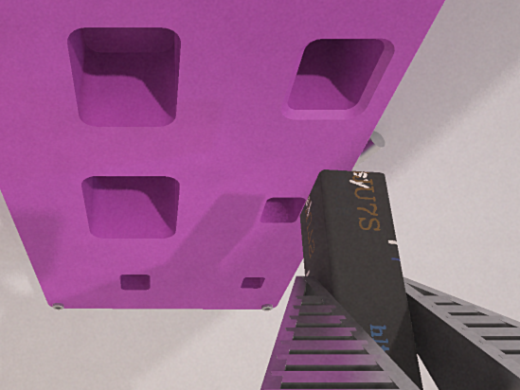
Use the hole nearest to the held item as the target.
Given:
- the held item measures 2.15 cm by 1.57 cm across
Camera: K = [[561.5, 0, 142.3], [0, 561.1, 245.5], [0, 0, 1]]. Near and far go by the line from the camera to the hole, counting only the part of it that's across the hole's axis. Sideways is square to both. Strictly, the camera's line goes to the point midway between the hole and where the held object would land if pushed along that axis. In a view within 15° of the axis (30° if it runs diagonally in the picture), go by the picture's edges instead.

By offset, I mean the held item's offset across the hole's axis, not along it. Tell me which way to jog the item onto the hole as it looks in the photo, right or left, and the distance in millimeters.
Right, 3.9 millimeters
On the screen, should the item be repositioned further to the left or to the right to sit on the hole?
It should be repositioned further to the right.
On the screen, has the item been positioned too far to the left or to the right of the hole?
It has been positioned too far to the left.
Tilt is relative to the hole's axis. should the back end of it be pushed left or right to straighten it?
right
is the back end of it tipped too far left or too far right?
left
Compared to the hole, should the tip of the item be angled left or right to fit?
Left.
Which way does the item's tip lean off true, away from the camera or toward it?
Away
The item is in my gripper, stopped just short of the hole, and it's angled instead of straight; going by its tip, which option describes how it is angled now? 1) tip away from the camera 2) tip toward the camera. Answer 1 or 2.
1
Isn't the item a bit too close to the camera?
No
